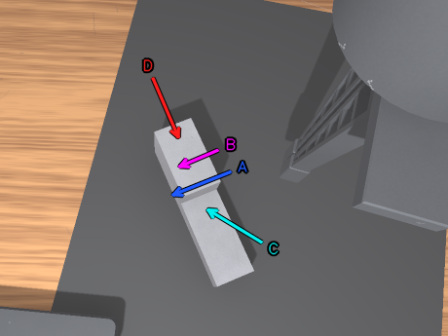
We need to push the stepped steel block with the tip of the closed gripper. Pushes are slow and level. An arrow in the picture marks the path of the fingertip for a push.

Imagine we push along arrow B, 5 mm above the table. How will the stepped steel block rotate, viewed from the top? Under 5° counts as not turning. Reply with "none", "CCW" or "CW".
CCW
